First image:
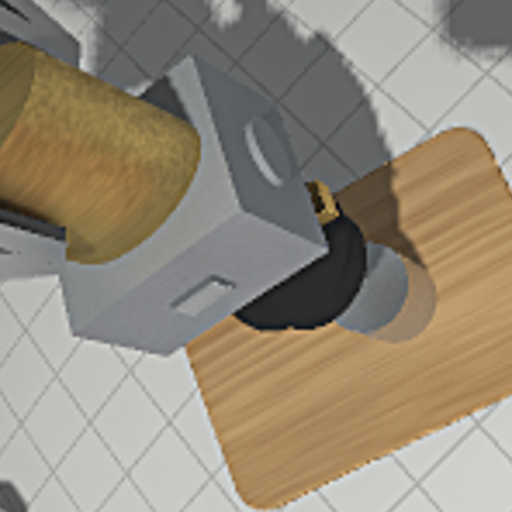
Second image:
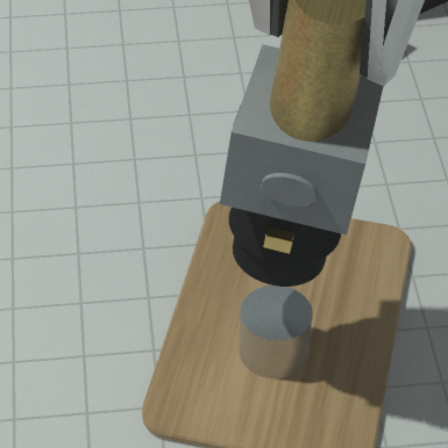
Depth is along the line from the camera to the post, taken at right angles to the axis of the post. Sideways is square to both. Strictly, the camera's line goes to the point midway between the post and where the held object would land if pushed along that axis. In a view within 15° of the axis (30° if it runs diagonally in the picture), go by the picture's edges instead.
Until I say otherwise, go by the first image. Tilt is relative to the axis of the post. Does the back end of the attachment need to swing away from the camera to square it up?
No
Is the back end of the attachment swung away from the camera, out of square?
Yes
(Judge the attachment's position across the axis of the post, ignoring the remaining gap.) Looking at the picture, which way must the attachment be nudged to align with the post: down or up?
Up
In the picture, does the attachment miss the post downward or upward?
It misses downward in the picture.
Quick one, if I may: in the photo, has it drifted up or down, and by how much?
Down, 0.6 mm
